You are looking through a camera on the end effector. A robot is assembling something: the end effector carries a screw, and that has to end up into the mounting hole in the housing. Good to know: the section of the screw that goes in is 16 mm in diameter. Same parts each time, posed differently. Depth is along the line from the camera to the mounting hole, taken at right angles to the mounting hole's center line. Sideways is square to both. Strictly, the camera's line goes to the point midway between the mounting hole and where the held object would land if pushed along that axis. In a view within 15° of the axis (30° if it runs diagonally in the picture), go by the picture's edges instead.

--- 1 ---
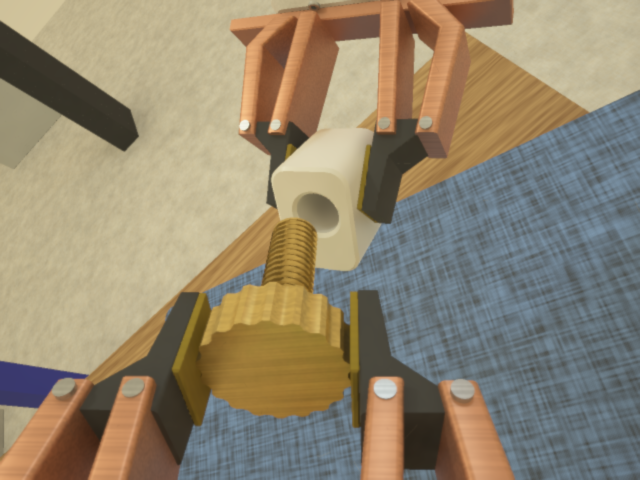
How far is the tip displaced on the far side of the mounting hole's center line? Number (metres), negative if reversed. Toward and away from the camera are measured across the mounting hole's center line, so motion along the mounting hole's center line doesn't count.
-0.0020
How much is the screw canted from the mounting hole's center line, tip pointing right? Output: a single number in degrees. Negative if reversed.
-18

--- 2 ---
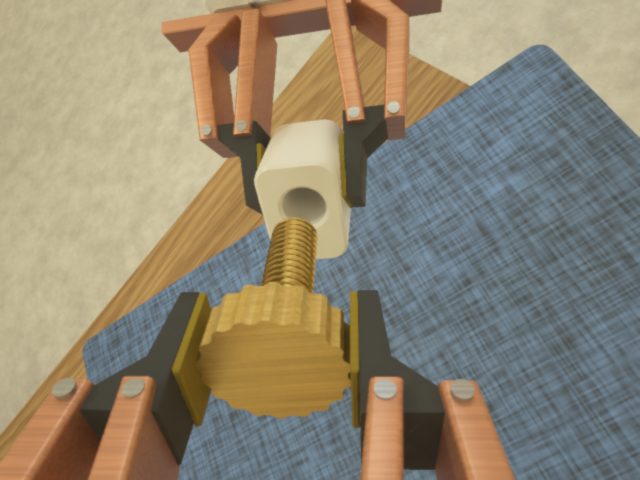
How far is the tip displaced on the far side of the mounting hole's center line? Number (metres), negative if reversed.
-0.0030
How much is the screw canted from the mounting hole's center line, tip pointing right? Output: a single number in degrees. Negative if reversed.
-3

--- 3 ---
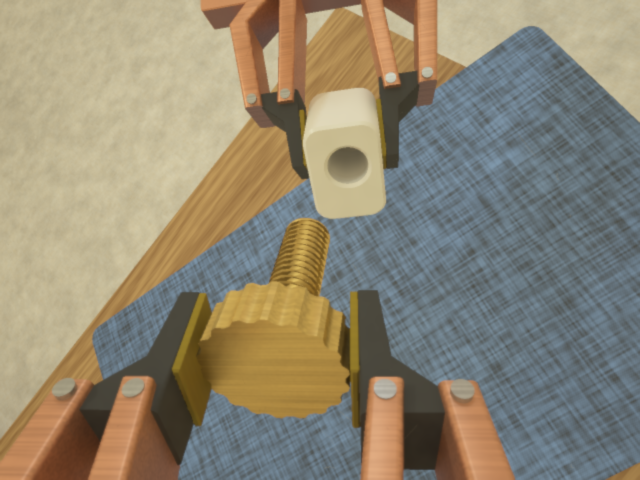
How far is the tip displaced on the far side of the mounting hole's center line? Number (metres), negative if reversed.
0.0019
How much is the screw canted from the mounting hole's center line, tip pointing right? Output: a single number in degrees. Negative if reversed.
5

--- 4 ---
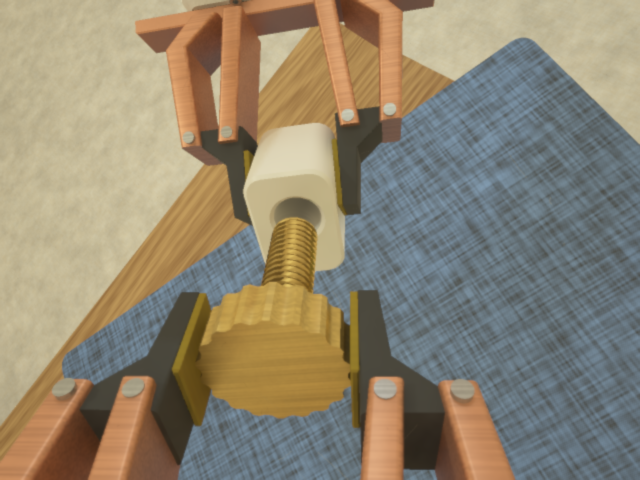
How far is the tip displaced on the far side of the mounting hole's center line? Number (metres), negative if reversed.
0.0000
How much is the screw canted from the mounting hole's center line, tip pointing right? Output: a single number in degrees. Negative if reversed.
0

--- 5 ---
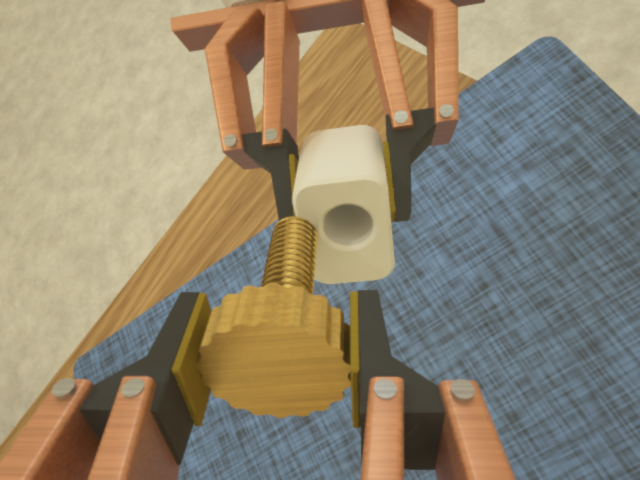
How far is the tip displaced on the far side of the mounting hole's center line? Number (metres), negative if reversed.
0.0037
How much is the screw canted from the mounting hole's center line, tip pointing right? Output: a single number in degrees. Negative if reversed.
0

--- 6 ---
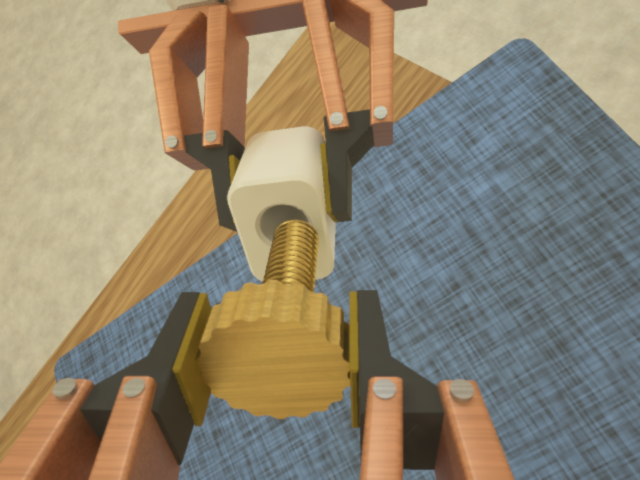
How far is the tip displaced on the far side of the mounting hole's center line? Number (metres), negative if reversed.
0.0021
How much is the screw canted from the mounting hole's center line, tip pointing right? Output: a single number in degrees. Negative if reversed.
1

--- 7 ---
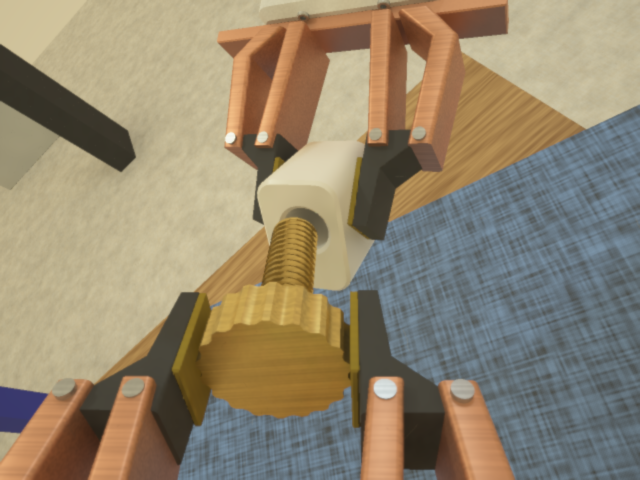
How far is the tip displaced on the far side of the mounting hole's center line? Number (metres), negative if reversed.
-0.0007
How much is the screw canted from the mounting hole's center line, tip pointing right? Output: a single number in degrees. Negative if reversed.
-19

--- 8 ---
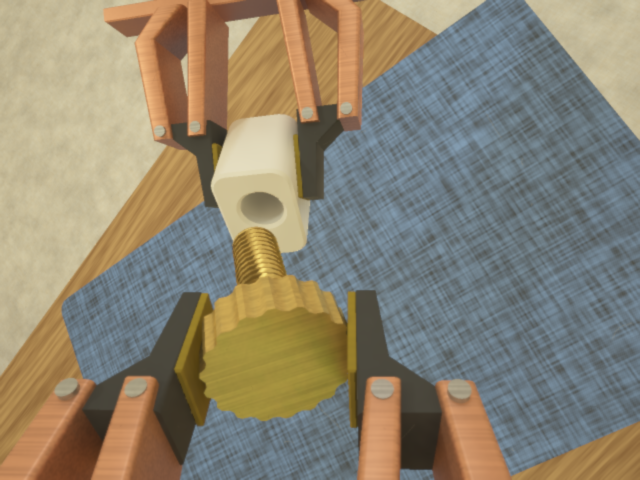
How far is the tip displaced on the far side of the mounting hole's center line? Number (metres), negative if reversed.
-0.0070
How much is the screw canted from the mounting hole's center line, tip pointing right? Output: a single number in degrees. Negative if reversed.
-12
